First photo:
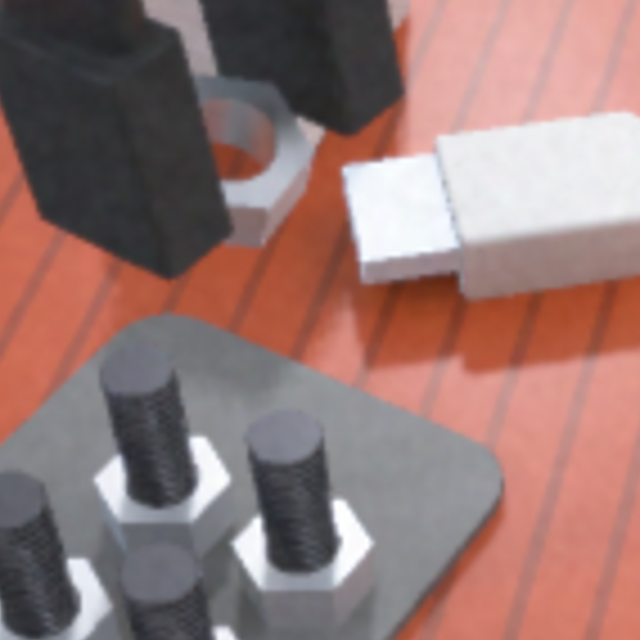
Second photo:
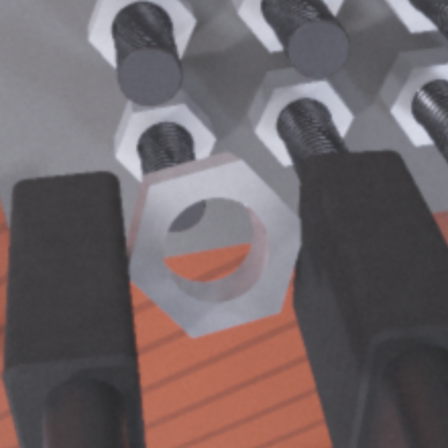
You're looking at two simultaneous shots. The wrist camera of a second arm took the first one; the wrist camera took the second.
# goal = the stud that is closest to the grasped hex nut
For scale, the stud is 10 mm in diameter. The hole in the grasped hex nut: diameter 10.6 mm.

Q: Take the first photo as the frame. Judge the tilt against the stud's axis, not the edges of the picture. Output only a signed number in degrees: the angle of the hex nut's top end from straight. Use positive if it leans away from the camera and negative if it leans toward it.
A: -18
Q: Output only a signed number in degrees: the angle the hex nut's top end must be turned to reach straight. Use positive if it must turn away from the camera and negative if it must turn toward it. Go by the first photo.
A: 18
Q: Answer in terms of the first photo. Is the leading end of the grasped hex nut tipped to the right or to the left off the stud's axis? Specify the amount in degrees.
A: 11 deg left
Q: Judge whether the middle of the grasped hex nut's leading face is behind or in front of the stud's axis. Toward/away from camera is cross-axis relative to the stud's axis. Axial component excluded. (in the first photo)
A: In front
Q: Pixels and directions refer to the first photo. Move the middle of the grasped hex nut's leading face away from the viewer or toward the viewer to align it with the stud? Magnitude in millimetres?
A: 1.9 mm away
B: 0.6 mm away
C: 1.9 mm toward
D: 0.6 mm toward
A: A
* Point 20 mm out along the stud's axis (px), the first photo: (265, 323)
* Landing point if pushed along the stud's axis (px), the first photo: (267, 449)
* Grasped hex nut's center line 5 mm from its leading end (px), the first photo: (225, 158)
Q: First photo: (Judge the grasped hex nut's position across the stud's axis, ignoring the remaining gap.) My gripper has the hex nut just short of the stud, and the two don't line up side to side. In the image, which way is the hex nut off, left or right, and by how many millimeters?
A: Left, 2.4 mm
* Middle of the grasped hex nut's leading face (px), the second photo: (204, 234)
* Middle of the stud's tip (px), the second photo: (150, 77)
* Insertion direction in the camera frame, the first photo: [-0.04, 0.64, 0.76]
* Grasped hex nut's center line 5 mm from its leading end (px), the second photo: (211, 243)
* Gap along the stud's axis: 44.2 mm
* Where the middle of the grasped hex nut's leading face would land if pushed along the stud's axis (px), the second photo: (171, 77)
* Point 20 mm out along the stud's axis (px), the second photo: (160, 136)
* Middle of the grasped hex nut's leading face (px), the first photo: (220, 182)
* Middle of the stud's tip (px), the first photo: (284, 435)
